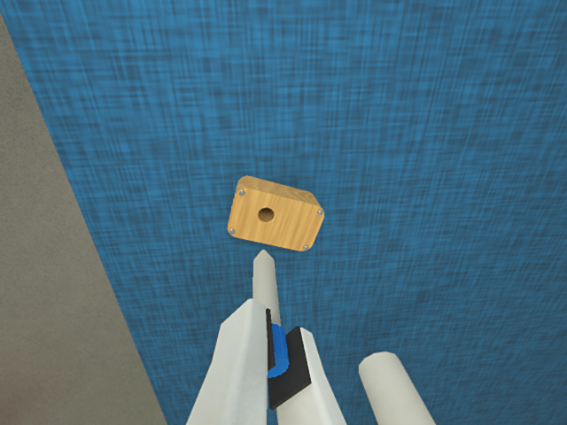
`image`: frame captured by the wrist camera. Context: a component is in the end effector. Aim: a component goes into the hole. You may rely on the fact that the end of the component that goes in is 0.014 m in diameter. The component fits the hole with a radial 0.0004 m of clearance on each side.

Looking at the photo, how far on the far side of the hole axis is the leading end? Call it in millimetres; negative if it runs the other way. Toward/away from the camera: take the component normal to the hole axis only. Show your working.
Leading end at (263, 251), hole at (266, 215)
Gap along the axis ≈ 52.5 mm
Pushed straight in, it lands at (261, 219)
Its miss has a component of 3.7 px further from the camera
Scale that way ≈ 0.98 px/mm
Offset = 3.7 / 0.98 = 3.8 mm
Final answer: 3.8
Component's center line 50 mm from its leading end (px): (265, 306)
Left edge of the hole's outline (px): (258, 216)
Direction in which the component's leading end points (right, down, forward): [-0.07, -0.44, 0.90]
